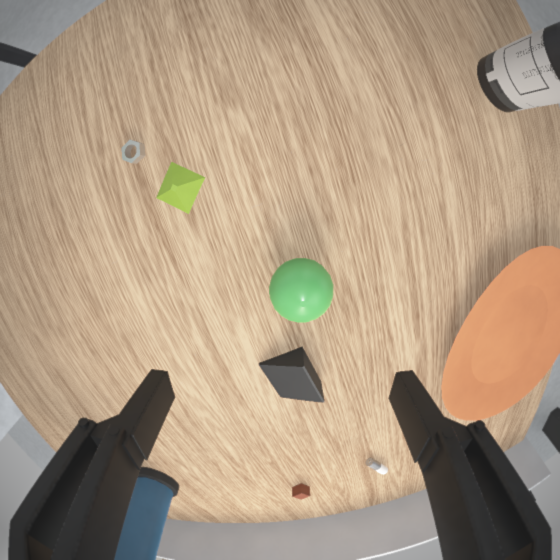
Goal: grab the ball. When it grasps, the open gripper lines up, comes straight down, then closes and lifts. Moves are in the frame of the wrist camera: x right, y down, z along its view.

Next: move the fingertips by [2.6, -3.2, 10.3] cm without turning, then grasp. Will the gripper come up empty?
No
